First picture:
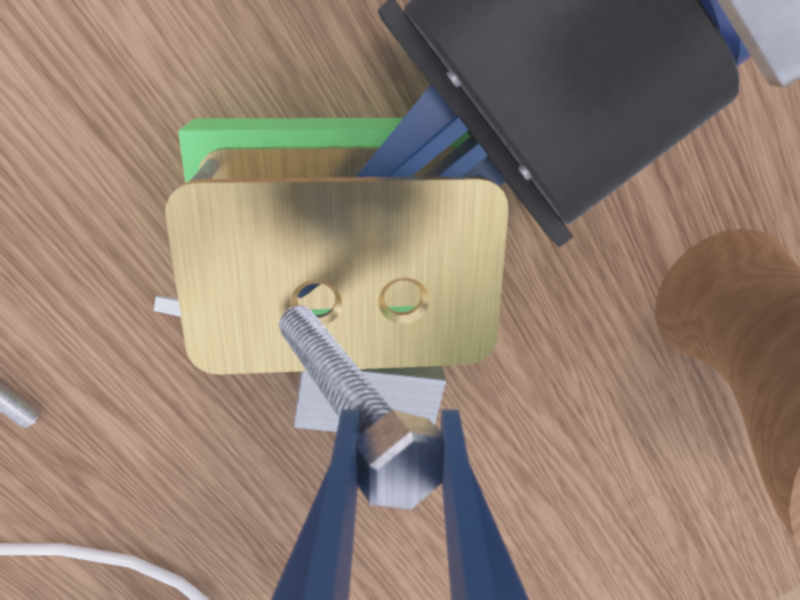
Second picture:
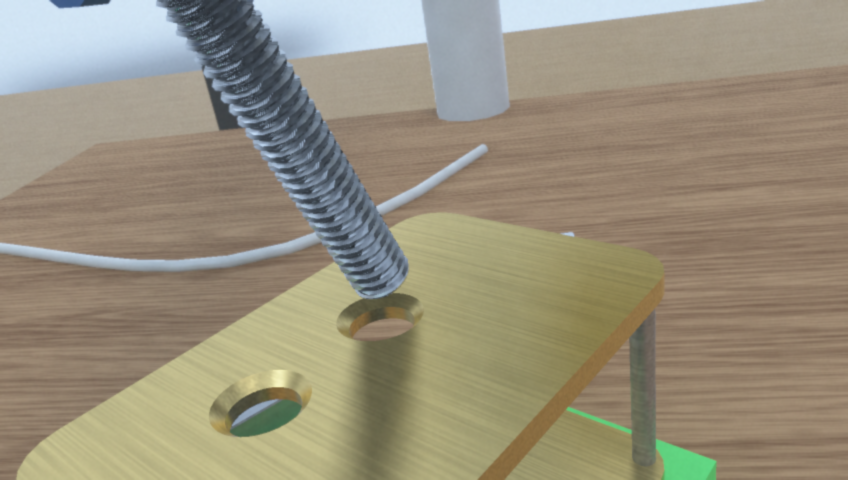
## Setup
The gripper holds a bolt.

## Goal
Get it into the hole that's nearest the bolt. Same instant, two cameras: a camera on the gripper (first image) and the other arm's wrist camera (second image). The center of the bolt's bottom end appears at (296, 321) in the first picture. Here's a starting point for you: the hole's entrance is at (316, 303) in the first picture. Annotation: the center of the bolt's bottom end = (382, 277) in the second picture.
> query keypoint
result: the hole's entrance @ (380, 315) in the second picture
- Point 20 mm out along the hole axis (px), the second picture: (359, 217)
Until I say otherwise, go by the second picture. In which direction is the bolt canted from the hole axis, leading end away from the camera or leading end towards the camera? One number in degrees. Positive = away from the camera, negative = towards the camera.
+14
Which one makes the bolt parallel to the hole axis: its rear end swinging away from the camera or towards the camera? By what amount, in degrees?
Away, 14°
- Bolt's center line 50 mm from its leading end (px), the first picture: (359, 405)
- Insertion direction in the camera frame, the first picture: [-0.09, -0.42, 0.90]
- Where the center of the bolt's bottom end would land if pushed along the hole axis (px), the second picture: (386, 294)
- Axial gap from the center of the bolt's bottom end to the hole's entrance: 4 mm
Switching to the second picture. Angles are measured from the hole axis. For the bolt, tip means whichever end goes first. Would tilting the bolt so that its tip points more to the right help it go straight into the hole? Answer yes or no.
no
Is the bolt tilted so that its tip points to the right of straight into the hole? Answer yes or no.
yes
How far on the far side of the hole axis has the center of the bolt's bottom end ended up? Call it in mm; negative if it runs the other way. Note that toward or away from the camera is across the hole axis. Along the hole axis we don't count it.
+7
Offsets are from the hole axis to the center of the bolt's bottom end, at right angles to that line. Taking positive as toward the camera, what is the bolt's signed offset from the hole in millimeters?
-7 mm
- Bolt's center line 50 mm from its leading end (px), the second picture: (241, 57)
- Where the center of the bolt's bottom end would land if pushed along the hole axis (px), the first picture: (296, 316)
